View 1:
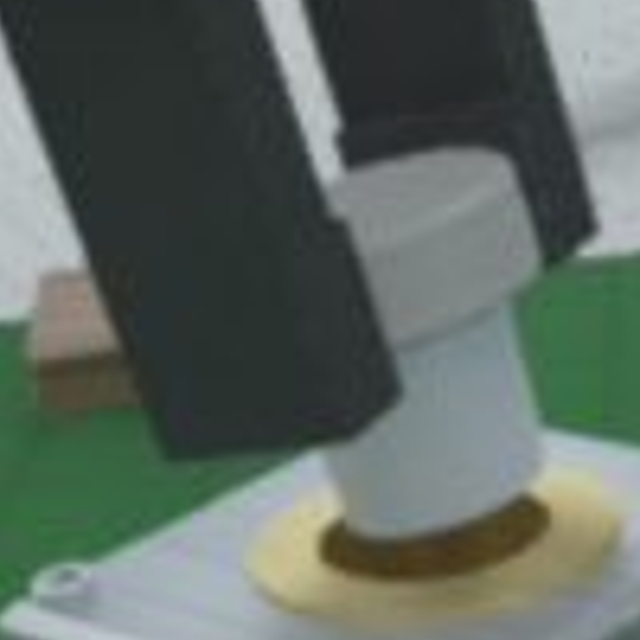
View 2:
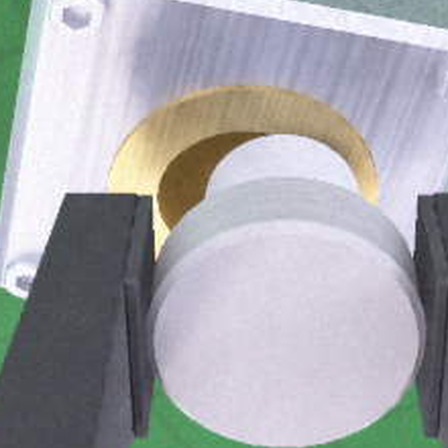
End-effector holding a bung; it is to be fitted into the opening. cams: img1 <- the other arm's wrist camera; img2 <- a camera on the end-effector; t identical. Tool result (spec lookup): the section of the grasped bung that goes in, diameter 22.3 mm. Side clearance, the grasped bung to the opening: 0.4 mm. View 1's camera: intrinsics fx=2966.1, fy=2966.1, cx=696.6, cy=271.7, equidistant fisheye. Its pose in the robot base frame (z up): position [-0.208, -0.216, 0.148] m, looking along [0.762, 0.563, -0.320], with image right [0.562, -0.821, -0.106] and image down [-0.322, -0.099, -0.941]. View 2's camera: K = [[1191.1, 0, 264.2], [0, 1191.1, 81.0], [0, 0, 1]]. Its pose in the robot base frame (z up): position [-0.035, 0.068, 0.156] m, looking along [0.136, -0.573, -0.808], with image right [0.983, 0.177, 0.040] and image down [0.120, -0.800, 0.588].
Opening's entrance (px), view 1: (433, 531)
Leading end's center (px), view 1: (447, 490)
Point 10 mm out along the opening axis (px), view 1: (418, 435)
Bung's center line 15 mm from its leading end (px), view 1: (400, 349)
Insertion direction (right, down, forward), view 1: [0.11, 0.94, 0.32]
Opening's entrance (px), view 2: (243, 198)
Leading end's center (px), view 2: (282, 202)
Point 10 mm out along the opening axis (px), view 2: (245, 250)
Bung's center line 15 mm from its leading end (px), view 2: (284, 267)
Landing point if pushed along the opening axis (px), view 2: (281, 192)
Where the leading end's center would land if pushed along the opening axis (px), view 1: (450, 508)
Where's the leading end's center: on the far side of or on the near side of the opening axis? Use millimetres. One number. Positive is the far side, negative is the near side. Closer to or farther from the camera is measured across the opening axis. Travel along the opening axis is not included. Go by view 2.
-0.7
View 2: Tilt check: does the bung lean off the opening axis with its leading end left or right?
Right
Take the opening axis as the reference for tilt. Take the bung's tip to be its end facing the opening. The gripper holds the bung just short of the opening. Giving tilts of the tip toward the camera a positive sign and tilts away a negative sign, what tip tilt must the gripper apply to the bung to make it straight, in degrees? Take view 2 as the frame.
+10°
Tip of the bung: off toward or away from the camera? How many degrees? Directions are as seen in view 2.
Away, 10°
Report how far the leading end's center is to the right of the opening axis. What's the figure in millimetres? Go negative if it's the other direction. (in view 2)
+5.2
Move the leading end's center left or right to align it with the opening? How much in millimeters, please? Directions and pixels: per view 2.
5.2 mm left
